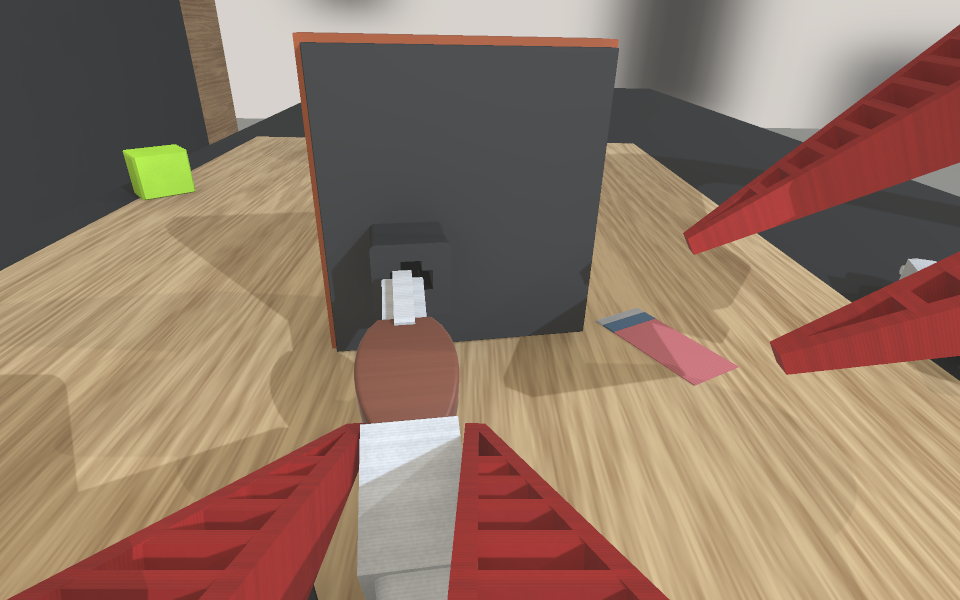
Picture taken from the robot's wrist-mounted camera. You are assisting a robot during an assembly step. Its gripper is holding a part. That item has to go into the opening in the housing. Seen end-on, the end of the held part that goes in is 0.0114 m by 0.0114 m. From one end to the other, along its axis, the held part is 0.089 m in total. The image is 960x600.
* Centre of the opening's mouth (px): [411, 280]
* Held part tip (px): [402, 284]
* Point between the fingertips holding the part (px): [416, 435]
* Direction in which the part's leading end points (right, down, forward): [-0.14, -0.72, 0.68]
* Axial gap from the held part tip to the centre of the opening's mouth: 5.3 mm
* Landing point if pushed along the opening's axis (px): [401, 276]
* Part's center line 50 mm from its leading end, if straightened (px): [418, 392]
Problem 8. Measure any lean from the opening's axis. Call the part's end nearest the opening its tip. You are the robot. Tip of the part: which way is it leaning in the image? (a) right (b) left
a
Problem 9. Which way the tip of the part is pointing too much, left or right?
It points too much to the right.
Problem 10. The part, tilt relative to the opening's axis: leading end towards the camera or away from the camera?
Towards
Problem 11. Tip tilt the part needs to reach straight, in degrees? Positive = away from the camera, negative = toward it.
+18.8°
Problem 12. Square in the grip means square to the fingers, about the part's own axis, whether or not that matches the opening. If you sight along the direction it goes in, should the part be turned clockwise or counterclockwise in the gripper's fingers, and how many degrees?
Counterclockwise, 3.2 degrees
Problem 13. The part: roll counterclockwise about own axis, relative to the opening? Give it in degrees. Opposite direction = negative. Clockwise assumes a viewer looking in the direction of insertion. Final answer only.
+1.2
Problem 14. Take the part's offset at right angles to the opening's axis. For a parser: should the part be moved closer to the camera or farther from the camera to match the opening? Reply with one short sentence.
It should be moved farther from the camera.
